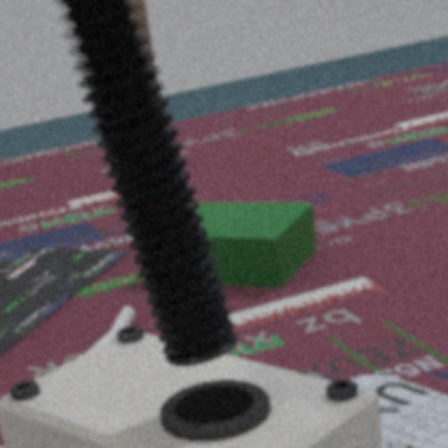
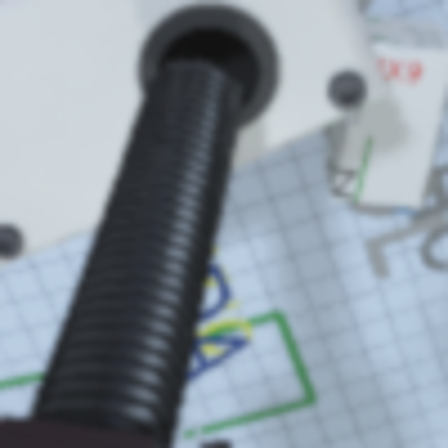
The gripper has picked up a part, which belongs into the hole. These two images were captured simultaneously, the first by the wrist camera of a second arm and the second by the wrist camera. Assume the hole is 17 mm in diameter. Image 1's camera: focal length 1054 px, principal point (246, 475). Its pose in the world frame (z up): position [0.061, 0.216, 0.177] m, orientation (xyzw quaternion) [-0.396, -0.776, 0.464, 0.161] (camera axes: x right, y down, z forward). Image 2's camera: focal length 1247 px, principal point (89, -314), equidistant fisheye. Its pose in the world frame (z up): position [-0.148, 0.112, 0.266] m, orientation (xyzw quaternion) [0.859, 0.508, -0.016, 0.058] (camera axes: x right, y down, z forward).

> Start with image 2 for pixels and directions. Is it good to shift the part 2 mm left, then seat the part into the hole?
No. That move goes the wrong way. Swing the part's back end 7° right and 6° towards the camera, pivoting on its tip. Shift the part 2 mm right. Then push it straight in.
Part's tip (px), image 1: (202, 351)
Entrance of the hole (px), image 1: (214, 404)
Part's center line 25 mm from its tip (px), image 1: (166, 234)
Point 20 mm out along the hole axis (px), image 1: (200, 315)
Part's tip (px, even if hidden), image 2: (193, 102)
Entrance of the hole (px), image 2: (208, 74)
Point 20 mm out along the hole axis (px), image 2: (209, 125)
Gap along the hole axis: 11 mm
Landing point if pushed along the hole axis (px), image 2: (194, 74)
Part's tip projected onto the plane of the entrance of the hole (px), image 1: (209, 399)
